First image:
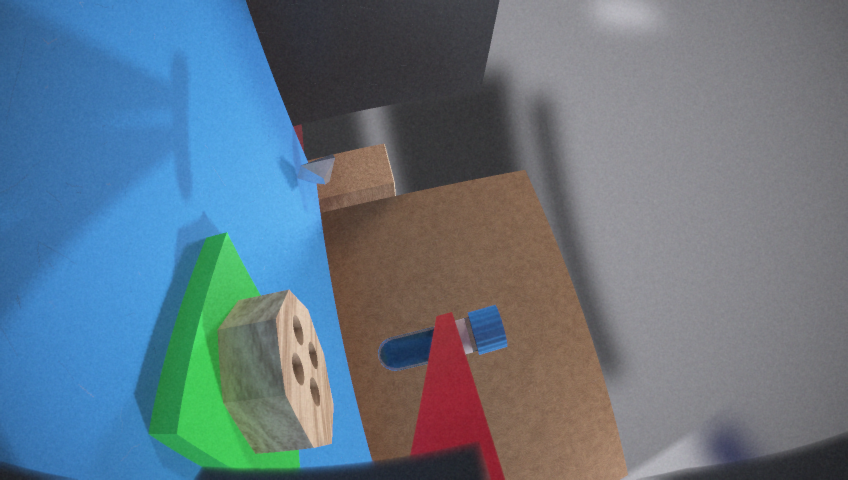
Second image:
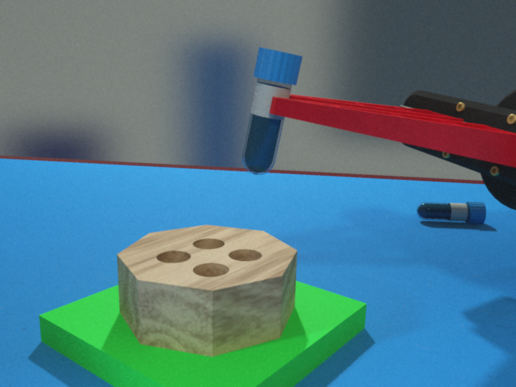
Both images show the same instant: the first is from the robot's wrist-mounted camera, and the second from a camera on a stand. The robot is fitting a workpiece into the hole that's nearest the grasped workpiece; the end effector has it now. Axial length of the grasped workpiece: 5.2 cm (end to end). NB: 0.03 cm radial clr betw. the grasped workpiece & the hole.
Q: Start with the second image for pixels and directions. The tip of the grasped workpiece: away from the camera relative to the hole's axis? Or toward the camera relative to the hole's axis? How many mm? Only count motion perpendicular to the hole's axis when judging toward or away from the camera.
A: 1.7 mm away
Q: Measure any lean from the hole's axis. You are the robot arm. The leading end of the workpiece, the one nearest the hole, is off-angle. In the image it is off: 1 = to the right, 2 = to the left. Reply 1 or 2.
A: 2
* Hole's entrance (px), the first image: (298, 369)
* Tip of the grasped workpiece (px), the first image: (379, 357)
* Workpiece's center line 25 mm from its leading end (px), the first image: (437, 343)
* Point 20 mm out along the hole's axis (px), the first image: (341, 360)
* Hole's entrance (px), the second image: (245, 255)
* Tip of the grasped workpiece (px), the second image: (255, 173)
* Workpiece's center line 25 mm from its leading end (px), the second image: (267, 116)
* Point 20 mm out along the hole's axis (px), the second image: (246, 211)
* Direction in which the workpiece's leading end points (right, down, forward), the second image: [-0.20, 0.95, 0.25]
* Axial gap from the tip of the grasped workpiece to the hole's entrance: 36.6 mm
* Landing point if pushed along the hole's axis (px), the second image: (253, 253)
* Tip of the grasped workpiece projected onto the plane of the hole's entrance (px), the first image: (296, 373)
